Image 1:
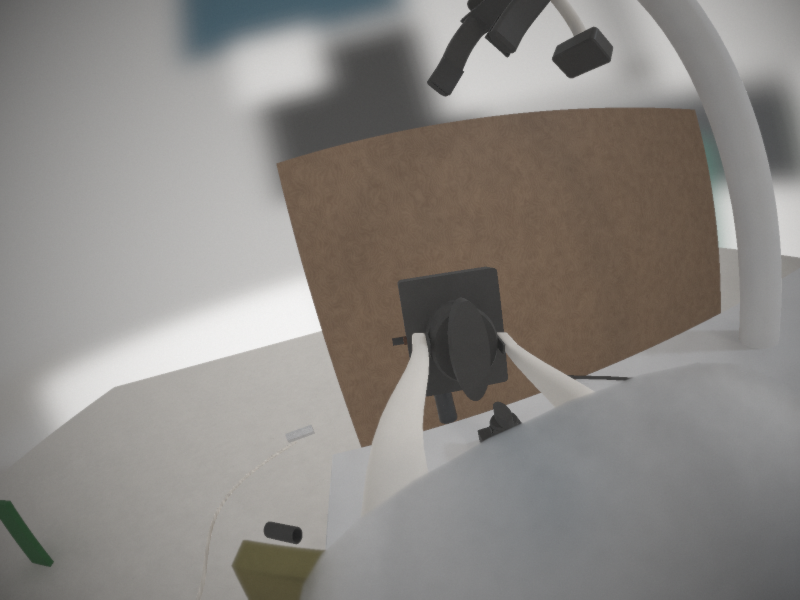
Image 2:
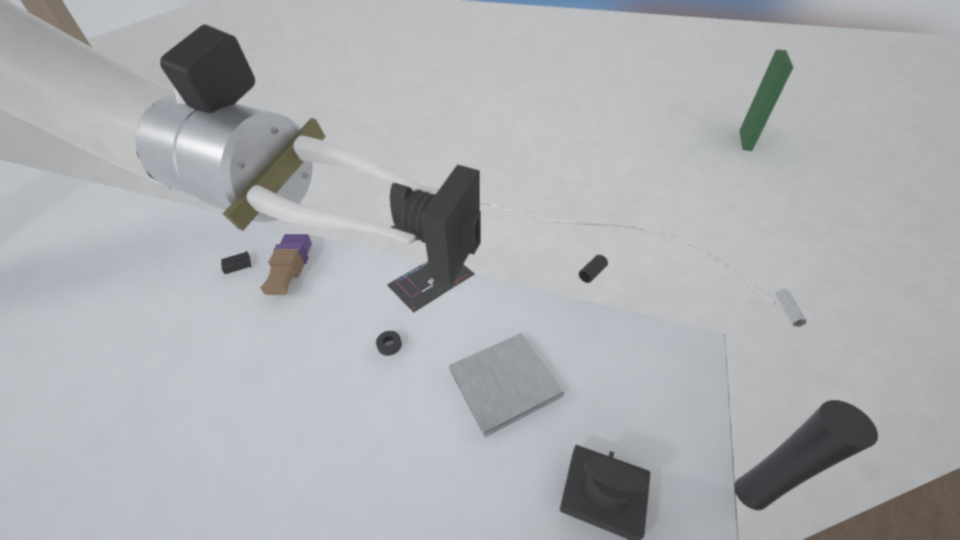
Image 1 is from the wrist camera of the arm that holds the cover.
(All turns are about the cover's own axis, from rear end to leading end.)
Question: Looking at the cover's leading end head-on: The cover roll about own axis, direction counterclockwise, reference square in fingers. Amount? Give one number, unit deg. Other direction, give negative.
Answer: -9
